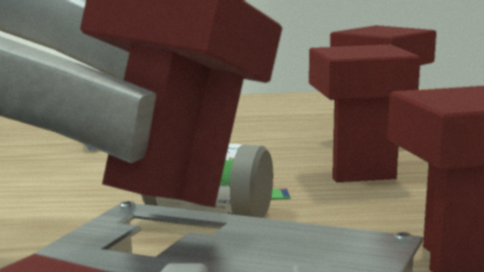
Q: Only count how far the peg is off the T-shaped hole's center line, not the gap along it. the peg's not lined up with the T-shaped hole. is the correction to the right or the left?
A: to the right

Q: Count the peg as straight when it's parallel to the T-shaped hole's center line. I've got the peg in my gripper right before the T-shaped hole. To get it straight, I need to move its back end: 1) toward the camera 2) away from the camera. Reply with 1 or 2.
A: 1

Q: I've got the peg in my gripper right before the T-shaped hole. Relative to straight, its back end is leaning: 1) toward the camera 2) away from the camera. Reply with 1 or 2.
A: 2

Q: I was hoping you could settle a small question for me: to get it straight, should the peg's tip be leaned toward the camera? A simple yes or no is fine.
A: No

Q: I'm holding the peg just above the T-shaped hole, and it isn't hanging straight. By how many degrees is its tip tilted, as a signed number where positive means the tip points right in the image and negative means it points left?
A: -16°

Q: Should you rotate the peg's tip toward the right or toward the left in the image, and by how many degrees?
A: Toward the right, 16°

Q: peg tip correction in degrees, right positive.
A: 16
